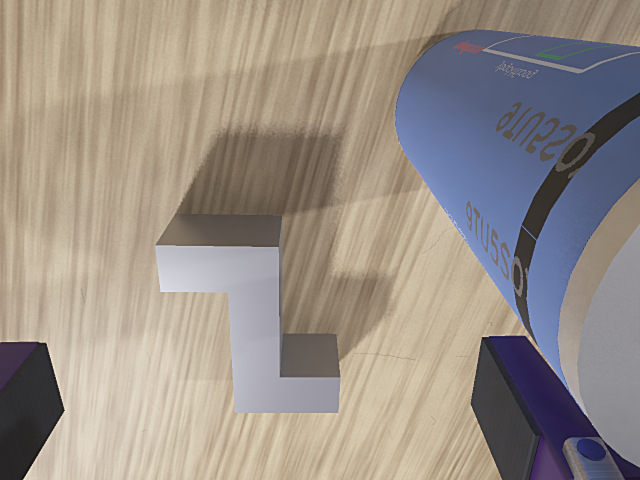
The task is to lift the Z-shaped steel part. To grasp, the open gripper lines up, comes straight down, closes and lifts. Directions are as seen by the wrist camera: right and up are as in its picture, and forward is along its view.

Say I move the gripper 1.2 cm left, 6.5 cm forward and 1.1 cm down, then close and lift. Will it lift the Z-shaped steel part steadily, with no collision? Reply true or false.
true
